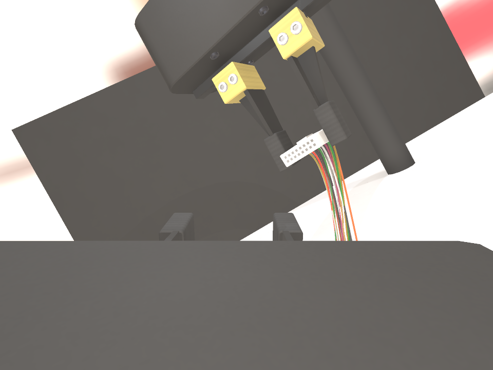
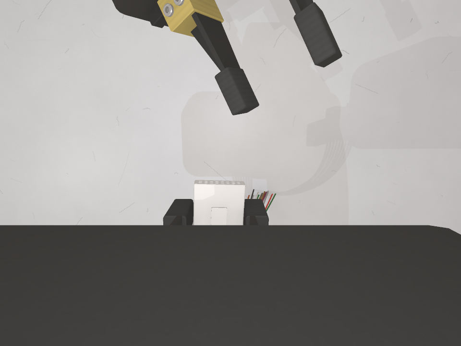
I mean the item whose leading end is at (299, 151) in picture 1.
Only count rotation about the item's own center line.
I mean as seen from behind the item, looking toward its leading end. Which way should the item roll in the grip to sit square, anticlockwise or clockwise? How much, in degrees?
anticlockwise, 4.4 deg
